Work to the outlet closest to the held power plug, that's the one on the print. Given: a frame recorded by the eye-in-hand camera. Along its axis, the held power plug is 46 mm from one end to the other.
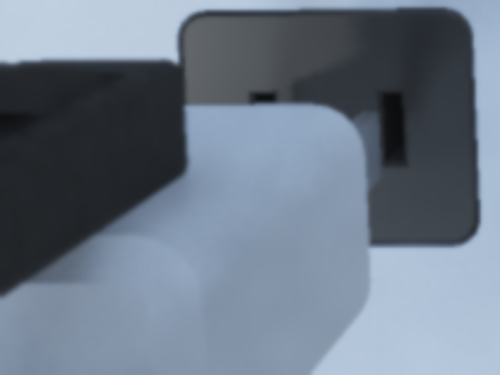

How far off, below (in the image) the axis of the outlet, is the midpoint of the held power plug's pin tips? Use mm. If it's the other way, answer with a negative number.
-0.1
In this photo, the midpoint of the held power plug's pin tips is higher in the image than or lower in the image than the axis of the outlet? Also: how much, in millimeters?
Higher, 0.1 mm
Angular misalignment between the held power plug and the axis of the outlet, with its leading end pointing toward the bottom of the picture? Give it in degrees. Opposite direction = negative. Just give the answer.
0
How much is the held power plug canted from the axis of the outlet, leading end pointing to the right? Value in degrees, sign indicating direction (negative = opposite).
0
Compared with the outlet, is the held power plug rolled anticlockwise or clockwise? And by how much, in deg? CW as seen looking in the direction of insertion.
0 deg
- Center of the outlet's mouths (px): (328, 128)
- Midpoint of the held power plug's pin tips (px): (307, 143)
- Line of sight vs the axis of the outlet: 28 deg
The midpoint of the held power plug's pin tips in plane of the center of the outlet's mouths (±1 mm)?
No
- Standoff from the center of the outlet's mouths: 4.9 mm
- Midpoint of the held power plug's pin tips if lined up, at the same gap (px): (307, 145)
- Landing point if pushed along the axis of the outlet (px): (328, 127)
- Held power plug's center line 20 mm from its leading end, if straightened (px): (199, 227)
